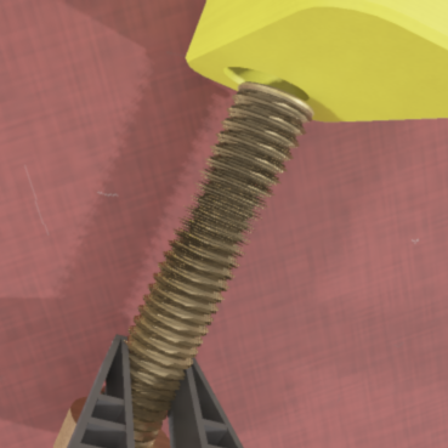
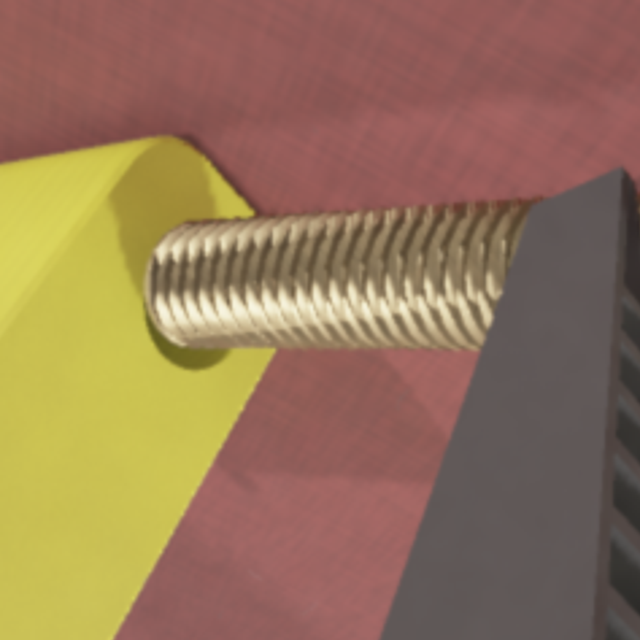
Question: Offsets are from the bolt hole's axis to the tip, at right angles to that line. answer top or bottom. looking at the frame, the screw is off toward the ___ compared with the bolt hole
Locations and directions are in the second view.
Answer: top
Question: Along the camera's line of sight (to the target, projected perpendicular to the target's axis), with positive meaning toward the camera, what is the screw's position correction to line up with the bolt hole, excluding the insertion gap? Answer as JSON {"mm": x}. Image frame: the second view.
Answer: {"mm": -2.7}
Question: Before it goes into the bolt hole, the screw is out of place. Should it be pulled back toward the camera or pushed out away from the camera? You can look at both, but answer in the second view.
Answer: Pushed out
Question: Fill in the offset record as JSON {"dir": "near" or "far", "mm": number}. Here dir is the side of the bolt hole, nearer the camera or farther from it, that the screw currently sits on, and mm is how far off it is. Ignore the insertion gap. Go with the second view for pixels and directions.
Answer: {"dir": "near", "mm": 2.7}
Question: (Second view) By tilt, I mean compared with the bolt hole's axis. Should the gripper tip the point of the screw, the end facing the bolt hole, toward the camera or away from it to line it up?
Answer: Away from it
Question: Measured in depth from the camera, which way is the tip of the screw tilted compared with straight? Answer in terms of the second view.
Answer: Toward the camera
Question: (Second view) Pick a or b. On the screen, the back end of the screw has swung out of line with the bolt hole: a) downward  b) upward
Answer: a
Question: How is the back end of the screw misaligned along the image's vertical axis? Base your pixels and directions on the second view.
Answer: Tilted down
